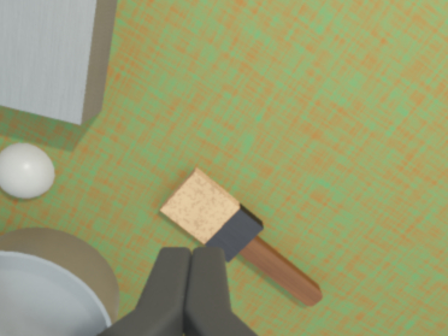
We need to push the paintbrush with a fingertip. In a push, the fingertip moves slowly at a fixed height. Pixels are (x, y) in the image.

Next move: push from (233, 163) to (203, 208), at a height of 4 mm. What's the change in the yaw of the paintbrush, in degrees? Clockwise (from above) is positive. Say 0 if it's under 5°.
-19

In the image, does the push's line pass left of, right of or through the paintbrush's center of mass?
Left of it

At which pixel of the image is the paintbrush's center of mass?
(240, 237)

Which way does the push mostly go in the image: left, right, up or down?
down
